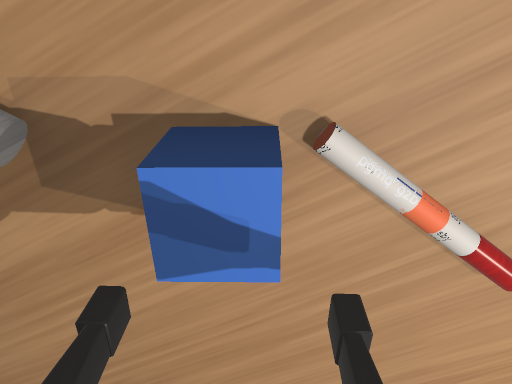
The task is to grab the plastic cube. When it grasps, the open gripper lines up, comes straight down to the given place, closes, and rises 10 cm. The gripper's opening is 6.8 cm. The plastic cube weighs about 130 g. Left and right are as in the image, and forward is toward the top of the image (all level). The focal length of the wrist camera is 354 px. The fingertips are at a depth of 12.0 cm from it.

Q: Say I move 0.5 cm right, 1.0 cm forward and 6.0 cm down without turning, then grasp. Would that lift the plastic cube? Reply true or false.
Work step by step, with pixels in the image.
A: Open fingertips: [180, 196] and [322, 201]
Their height above the table: 2.0 cm
Way in: a finger hits the plastic cube at [157, 219].
Answer: false

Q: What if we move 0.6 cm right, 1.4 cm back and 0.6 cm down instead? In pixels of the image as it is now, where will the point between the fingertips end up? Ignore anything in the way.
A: [246, 322]

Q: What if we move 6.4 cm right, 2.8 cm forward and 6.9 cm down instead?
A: [375, 157]

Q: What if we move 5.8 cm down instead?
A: [240, 218]
